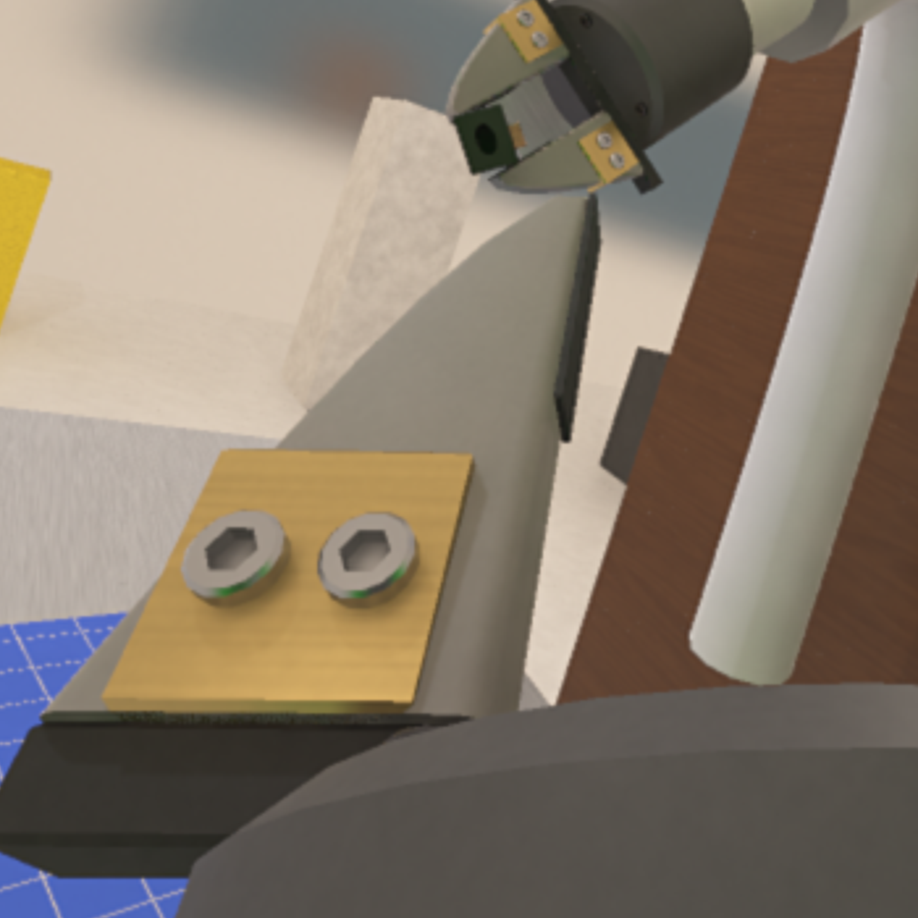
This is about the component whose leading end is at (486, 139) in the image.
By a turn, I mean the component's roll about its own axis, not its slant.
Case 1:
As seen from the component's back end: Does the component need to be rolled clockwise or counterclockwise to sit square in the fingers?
clockwise
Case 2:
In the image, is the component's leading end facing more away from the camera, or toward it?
toward
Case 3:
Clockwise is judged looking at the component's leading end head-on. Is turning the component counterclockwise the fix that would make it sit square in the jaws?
yes
